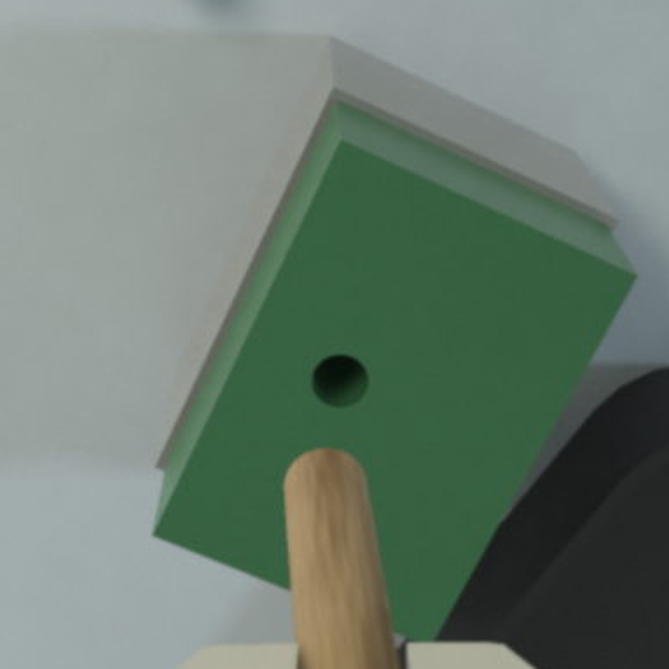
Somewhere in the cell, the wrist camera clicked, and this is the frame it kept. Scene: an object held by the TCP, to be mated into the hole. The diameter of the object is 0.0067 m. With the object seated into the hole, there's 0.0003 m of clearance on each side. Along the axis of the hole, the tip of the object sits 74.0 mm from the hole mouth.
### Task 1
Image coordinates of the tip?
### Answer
(325, 485)
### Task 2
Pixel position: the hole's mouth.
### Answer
(340, 381)
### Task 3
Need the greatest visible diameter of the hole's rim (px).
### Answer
57 px
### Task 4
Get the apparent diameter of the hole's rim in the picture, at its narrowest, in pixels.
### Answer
53 px
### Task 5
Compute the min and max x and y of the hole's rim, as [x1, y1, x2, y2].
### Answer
[311, 354, 368, 407]
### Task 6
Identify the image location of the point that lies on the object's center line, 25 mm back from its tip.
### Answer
(345, 648)
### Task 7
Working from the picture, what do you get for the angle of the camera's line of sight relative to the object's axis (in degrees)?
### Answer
26 degrees
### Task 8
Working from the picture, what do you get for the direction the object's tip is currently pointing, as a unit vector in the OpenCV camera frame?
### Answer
[-0.07, -0.37, 0.93]
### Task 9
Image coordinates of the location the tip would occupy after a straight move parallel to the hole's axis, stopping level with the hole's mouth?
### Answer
(320, 226)
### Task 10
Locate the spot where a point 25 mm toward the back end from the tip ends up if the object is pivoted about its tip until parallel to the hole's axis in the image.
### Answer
(328, 648)
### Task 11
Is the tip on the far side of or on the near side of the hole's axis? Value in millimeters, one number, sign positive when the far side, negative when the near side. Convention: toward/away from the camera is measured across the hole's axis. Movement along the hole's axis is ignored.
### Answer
-20.6
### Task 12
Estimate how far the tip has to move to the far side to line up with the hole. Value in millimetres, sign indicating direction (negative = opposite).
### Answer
20.6
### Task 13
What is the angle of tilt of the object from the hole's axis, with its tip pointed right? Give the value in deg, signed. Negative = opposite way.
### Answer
-3
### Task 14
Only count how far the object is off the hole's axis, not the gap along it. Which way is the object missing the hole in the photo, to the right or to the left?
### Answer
It's missing it to the left.
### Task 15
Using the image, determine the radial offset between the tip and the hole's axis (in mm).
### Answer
20.7 mm
